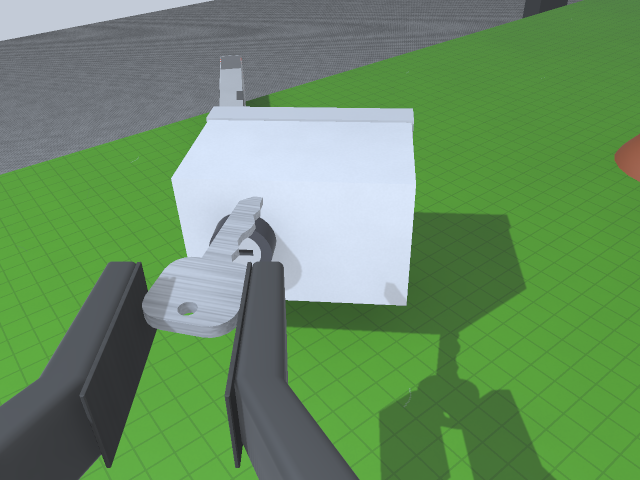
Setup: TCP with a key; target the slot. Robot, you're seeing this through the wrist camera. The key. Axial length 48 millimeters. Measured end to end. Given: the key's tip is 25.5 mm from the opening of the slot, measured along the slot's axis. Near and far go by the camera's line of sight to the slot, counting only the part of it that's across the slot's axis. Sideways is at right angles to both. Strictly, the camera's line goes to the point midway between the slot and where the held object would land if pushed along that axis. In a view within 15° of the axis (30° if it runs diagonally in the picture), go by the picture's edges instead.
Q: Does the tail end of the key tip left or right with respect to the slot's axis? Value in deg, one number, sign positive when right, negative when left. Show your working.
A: Tip at (258, 200)
30 mm back along its center line: (215, 270)
If it were straight, that would be at (232, 271)
The difference has a component of 16.7 px left
At about 4.61 px/mm, that's 16.7 / 4.61 = 3.6 mm
Its tail end leans asin(3.6 / 30) = 7° that way, so its tip points right
So: -7

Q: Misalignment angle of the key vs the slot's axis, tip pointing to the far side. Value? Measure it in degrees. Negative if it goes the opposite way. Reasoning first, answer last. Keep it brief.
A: If it were straight, the key would be seen about 34° from end-on
It's seen about 37° from end-on
Its tail end leans 37 - 34 = 3° to the far side, so its tip points to the near side
So: -3

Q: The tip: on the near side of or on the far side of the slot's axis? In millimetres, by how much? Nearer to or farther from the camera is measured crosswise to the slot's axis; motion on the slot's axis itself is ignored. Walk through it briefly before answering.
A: Tip at (258, 200), slot at (240, 252)
Gap along the axis ≈ 25.5 mm
Pushed straight in, it lands at (274, 155)
Its miss has a component of 102.2 px to the near side
Scale that way ≈ 2.59 px/mm
Offset = 102.2 / 2.59 = 39.5 mm
So: near side, 39.5 mm
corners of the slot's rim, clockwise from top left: (227, 248), (252, 249), (253, 255), (228, 254)
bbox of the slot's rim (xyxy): [227, 248, 253, 255]
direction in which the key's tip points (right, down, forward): [0.23, -0.57, 0.79]
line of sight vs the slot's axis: 39°
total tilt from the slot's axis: 8°
